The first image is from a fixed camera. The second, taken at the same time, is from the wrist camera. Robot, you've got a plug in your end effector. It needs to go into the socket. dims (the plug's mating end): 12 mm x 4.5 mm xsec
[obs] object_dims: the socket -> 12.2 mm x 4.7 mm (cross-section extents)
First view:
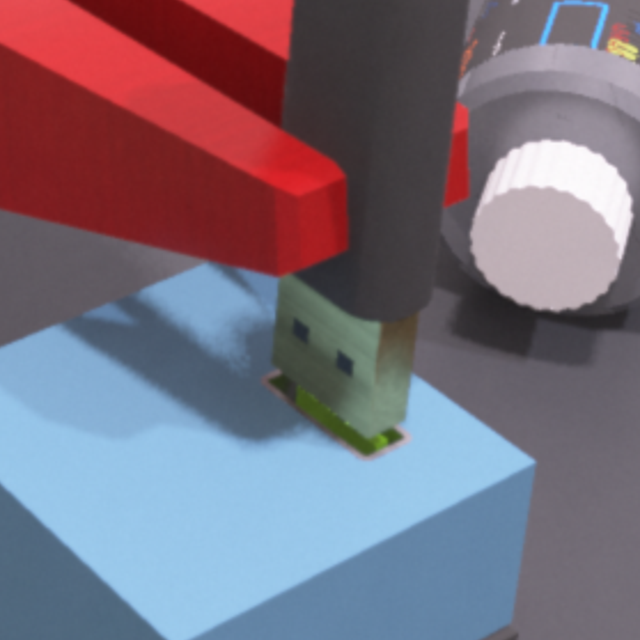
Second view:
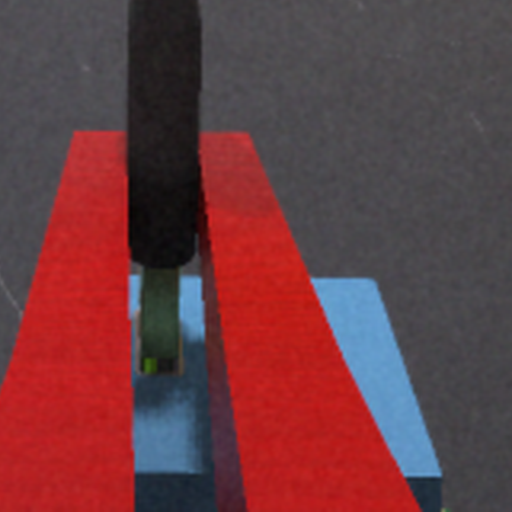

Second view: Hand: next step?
It's lined up and straight, so guide it straight in.
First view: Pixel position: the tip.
(337, 393)
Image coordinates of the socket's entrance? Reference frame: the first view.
(334, 408)
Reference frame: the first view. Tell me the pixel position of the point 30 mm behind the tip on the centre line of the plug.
(369, 85)
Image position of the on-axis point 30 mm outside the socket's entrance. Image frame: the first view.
(366, 102)
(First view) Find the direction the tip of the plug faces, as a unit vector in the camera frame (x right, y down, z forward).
[0.00, 0.89, 0.45]
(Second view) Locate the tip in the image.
(157, 329)
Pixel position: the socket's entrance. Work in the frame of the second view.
(157, 341)
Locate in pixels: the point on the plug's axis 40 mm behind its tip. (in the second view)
(164, 15)
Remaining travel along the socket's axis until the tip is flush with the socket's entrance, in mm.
2 mm
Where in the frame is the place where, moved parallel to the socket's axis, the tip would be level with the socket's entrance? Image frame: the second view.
(157, 341)
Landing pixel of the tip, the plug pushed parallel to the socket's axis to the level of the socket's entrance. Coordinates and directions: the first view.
(335, 408)
